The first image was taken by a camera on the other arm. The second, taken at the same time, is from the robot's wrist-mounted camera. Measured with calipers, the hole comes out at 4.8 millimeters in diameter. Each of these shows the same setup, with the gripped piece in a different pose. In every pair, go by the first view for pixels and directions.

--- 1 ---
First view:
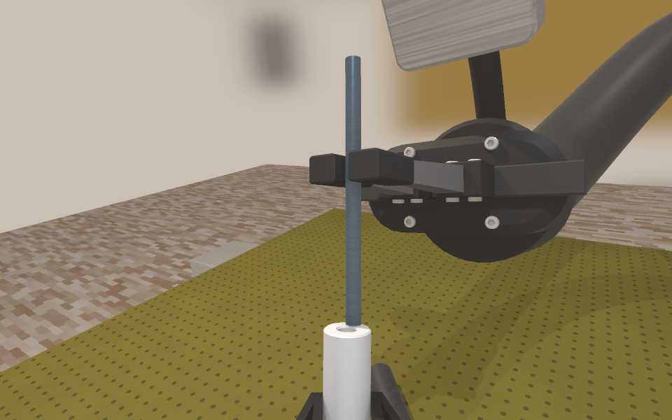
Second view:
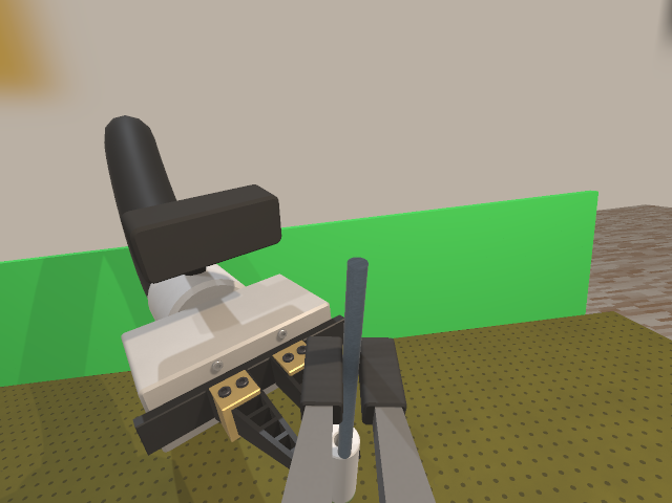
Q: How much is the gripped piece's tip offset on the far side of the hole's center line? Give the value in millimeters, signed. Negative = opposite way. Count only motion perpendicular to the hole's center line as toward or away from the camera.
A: +3.8
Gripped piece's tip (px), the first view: [353, 323]

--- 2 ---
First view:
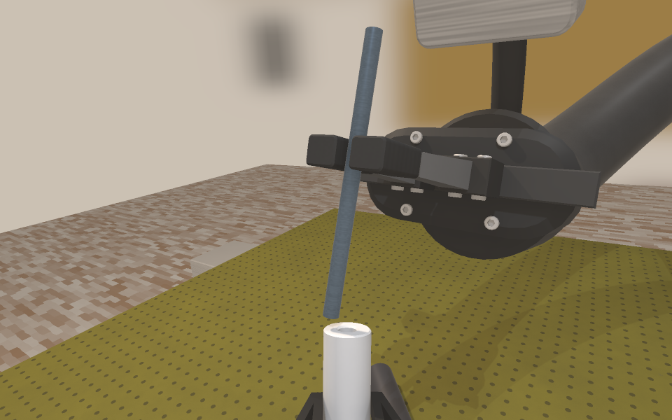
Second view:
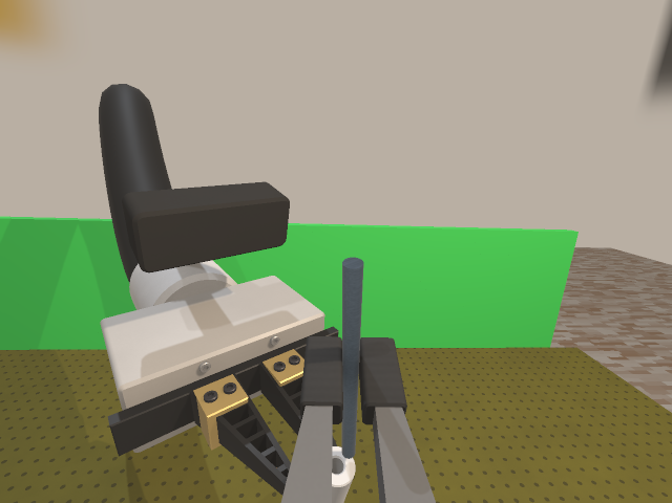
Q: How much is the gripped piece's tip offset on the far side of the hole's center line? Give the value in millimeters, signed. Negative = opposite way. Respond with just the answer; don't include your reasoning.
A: -0.2
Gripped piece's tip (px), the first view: [330, 315]

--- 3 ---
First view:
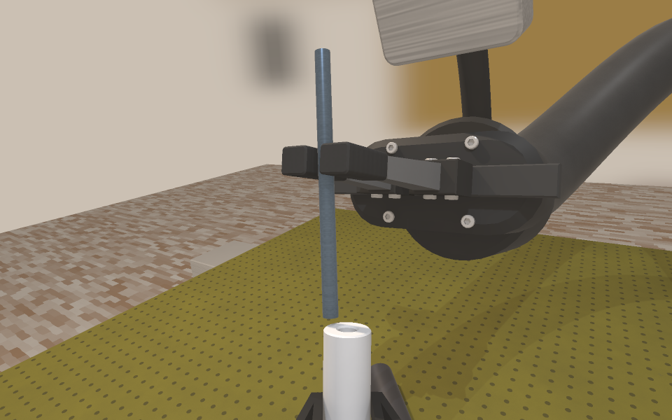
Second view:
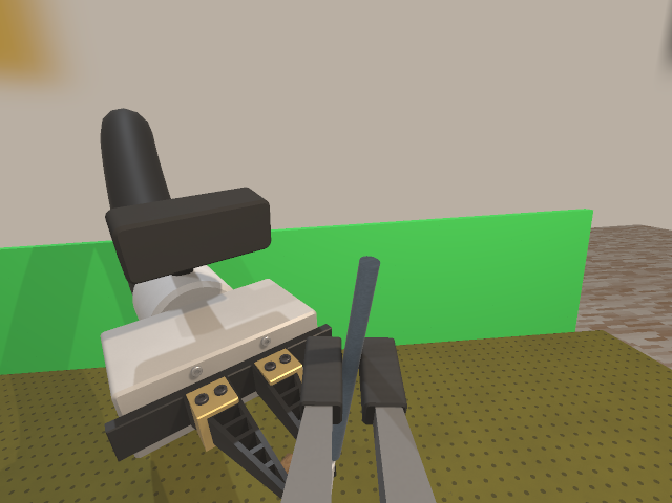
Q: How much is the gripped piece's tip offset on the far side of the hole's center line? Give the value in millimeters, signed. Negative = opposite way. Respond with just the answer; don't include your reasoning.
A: +3.1
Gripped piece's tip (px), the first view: [330, 316]

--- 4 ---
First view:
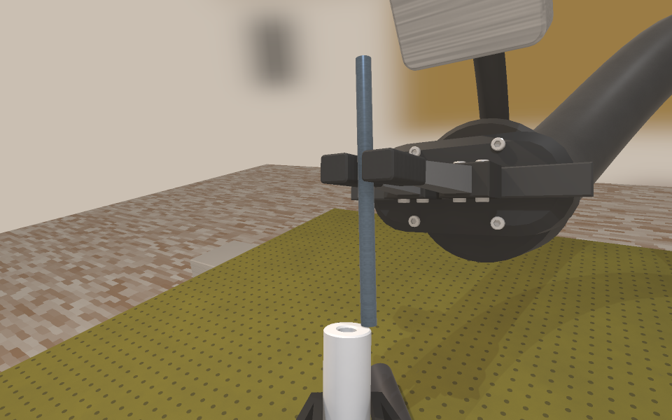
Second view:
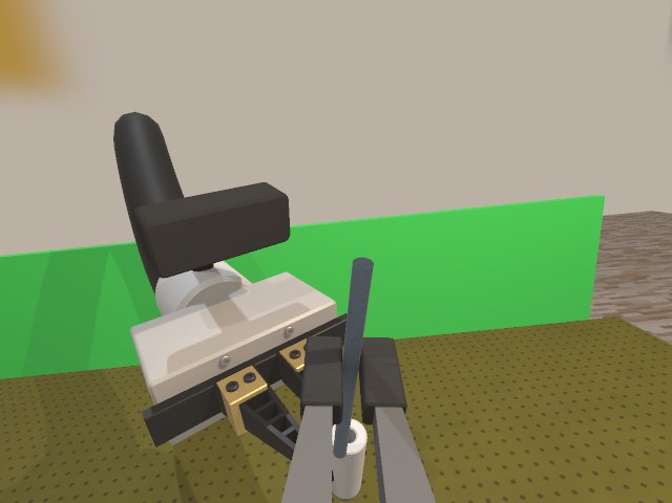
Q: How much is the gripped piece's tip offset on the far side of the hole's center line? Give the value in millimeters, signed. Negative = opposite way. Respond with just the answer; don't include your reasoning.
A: +3.0
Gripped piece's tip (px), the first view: [368, 324]
